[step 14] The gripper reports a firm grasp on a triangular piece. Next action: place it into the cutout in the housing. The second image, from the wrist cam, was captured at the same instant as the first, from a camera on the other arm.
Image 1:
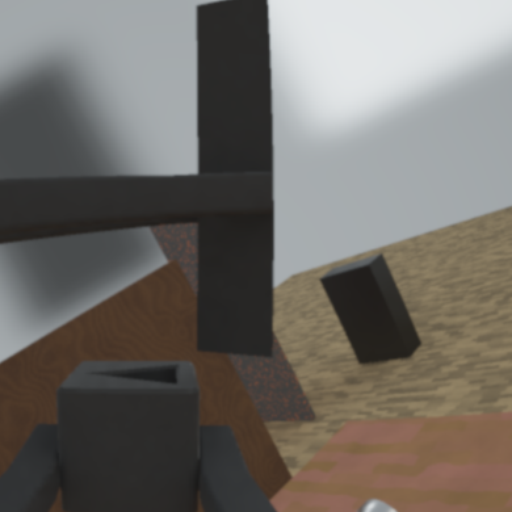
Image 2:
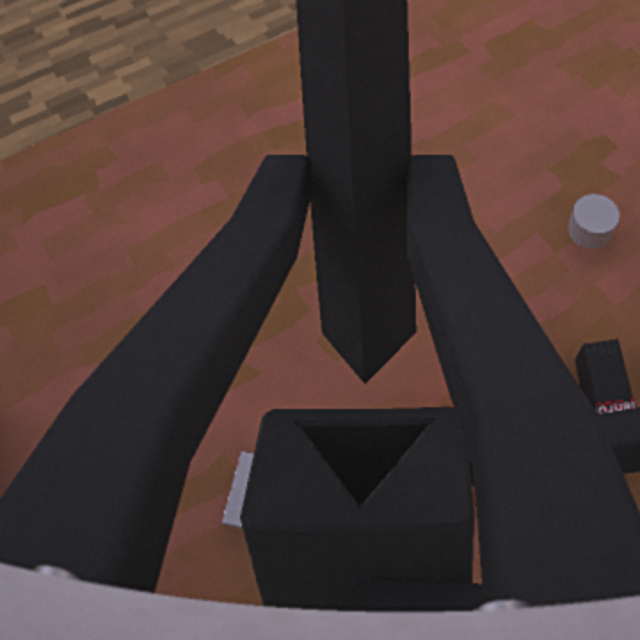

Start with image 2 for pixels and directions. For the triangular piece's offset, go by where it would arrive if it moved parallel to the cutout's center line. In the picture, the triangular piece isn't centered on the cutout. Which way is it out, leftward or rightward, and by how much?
Rightward, 2.6 mm

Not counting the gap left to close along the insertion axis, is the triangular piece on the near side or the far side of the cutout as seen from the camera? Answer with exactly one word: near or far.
far

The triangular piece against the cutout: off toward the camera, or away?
away

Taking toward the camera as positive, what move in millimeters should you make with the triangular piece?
25.0 mm
